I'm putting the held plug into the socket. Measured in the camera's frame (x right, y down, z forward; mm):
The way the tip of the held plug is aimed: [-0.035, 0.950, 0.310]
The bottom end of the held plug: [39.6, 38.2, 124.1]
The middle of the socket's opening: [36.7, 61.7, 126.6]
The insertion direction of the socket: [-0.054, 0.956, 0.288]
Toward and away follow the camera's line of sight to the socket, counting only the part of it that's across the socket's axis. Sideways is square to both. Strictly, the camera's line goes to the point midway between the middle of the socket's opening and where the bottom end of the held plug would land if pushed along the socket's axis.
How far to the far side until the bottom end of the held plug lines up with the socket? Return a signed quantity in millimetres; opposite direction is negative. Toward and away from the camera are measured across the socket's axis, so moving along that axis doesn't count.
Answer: -4.7

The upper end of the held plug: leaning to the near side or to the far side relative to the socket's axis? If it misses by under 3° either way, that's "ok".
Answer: ok

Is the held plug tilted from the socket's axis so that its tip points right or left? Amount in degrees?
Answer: right, 1°
